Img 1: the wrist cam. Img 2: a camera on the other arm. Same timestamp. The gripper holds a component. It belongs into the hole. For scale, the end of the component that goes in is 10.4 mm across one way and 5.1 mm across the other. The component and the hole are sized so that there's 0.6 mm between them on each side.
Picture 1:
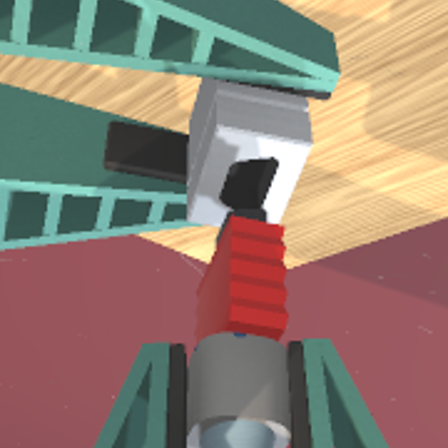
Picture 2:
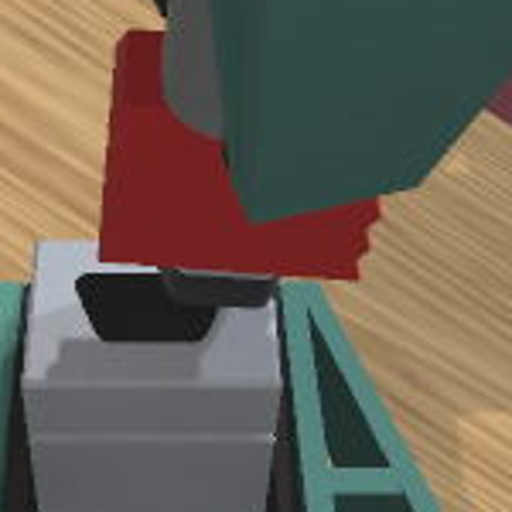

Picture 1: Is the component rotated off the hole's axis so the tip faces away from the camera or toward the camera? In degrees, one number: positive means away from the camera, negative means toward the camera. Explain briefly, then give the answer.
Tip at (238, 228)
30 mm back along its center line: (237, 432)
If it were straight, that would be at (243, 421)
The difference has a component of 11.3 px away from the camera
At about 4.72 px/mm, that's 11.3 / 4.72 = 2.4 mm
Its rear end leans asin(2.4 / 30) = 5° that way, so its tip points toward the camera
=> -5
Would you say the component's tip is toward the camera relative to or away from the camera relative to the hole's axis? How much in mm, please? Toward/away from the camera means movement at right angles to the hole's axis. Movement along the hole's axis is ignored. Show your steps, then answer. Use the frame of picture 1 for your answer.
Picture 1: tip at (238, 228), hole at (246, 185)
Picture 2: tip at (218, 278), hole at (151, 307)
Let g be the gap along the axis, d the offset away from picture 1's camera, and s the offset to the right in picture 1
s ≈ -1.3 mm
In picture 1 it looks 5.7 mm out along the axis: 0.69 g + 0.72 d + 0.01 s = 5.7
In picture 2 it looks 4.8 mm across the axis (right is positive): 0.96 d - 0.28 s = 4.8
Solving: g = 3.5 mm, d = 4.6 mm
=> 4.6 mm away
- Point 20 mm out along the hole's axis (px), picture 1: (251, 301)
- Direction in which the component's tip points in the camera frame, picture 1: [0.03, -0.75, 0.67]
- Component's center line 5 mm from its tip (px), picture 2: (227, 235)
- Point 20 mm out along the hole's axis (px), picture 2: (151, 120)
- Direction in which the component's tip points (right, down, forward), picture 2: [-0.08, 0.73, 0.68]
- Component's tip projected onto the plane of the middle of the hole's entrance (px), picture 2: (216, 306)
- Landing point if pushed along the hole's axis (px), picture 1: (238, 210)
